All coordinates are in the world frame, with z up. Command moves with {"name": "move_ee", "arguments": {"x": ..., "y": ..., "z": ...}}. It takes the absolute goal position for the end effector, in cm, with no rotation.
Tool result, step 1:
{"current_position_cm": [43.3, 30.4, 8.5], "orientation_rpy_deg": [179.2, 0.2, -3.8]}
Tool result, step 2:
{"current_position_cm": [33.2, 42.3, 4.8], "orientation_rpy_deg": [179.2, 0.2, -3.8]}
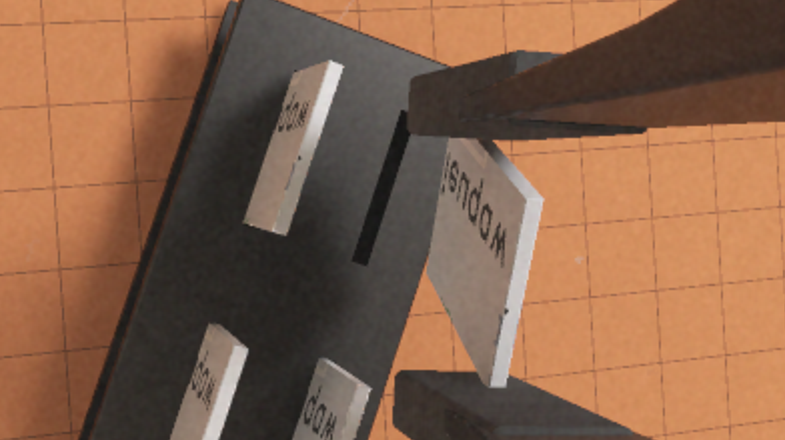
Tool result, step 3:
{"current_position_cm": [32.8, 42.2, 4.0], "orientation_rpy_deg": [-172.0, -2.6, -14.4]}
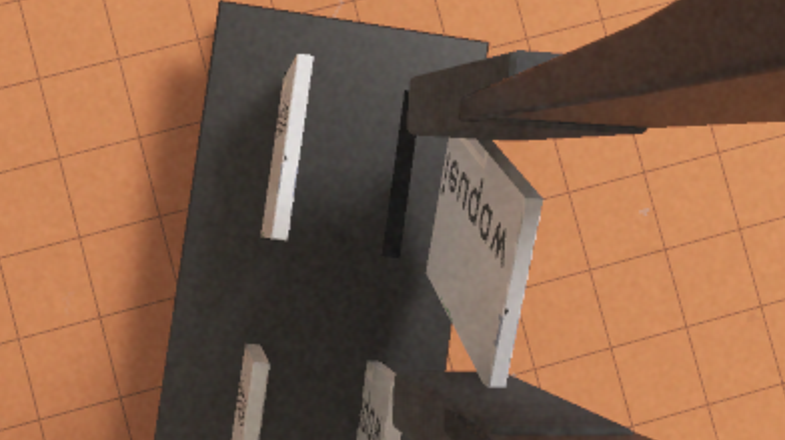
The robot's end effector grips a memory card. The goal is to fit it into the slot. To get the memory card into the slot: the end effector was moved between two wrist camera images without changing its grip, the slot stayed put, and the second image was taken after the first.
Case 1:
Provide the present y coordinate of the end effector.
42.2 cm
